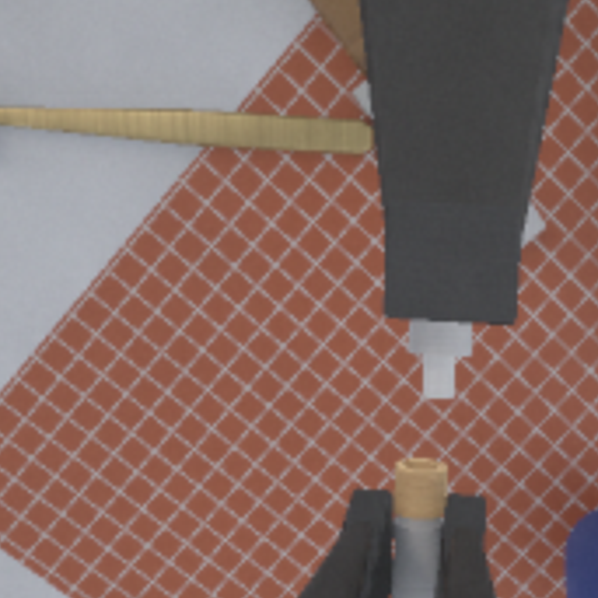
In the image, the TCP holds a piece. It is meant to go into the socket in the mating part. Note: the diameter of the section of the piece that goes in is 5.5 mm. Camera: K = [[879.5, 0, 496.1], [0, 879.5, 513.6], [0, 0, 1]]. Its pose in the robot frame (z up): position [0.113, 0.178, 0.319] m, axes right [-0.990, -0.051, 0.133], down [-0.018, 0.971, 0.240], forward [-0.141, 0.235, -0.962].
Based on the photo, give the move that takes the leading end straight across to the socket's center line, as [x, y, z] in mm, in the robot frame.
[2.6, 0.2, 2.7]
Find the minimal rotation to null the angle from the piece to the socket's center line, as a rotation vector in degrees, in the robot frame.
[0, 0, 0]
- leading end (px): (438, 396)
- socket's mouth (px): (421, 464)
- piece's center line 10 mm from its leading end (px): (440, 338)
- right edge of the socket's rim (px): (439, 465)
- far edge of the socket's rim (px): (421, 460)
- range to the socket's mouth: 15.4 cm
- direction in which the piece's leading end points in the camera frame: [-0.06, 0.95, 0.29]
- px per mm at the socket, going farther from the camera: 1.4
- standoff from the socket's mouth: 11.4 mm
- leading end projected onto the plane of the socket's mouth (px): (435, 461)
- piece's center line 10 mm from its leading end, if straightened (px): (440, 338)
